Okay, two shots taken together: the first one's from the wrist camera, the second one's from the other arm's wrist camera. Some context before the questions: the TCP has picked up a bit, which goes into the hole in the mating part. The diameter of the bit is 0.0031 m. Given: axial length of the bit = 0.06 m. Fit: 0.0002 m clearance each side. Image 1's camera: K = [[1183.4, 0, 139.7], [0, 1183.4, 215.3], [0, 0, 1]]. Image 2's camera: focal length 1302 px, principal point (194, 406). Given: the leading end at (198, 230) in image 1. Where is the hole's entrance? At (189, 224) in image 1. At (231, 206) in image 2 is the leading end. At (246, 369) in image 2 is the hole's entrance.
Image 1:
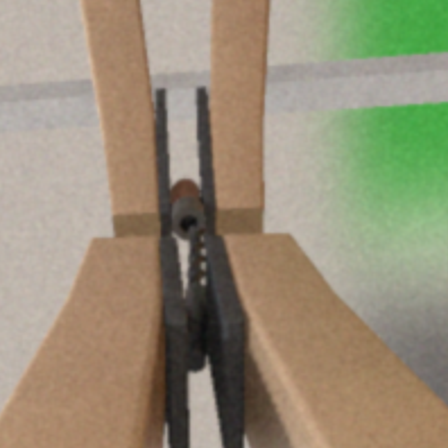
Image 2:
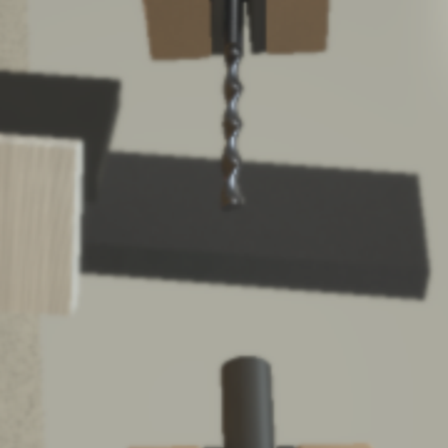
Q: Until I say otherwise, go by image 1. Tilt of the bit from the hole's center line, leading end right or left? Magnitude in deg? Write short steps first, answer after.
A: Leading end at (198, 230)
50 mm back along its center line: (195, 333)
If it were straight, that would be at (208, 294)
The difference has a component of 13.0 px left
At about 7.69 px/mm, that's 13.0 / 7.69 = 1.7 mm
Its tail end leans asin(1.7 / 50) = 2° that way, so its leading end points right
So: 2° right
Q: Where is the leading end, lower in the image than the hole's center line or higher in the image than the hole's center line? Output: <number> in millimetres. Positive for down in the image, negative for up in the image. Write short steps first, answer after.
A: Leading end at (198, 230), hole at (189, 224)
Gap along the axis ≈ 24.5 mm
Pushed straight in, it lands at (195, 209)
Its miss has a component of 14.9 px up in the image
Scale that way ≈ 5.15 px/mm
Offset = 14.9 / 5.15 = 2.9 mm
So: -2.9
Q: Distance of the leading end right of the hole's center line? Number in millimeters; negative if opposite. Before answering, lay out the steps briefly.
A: Leading end at (198, 230), hole at (189, 224)
Gap along the axis ≈ 24.5 mm
Pushed straight in, it lands at (195, 209)
Its miss has a component of 5.9 px right
Scale that way ≈ 5.21 px/mm
Offset = 5.9 / 5.21 = 1.1 mm
So: 1.1
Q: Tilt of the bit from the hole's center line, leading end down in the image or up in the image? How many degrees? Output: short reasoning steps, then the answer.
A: Leading end at (198, 230)
50 mm back along its center line: (195, 333)
If it were straight, that would be at (208, 294)
The difference has a component of 40.1 px down in the image
At about 7.5 px/mm, that's 40.1 / 7.5 = 5.3 mm
Its tail end leans asin(5.3 / 50) = 6° that way, so its leading end points up in the image
So: 6° up
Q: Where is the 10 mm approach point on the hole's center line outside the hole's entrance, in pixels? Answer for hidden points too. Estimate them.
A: (190, 232)
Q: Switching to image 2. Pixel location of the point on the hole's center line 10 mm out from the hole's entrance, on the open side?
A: (243, 305)
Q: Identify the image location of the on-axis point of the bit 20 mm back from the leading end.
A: (233, 109)
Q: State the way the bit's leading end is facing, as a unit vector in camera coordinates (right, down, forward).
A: [-0.03, 0.81, -0.59]
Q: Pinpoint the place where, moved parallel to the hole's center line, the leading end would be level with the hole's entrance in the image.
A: (236, 357)
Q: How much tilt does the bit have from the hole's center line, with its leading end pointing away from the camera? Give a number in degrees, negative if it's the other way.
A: -6
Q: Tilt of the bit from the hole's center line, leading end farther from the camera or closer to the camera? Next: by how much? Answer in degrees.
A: 6° closer
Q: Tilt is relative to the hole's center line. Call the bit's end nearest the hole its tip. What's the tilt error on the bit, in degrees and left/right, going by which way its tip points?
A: 2° left
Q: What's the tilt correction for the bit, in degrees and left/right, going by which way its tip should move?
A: 2° right
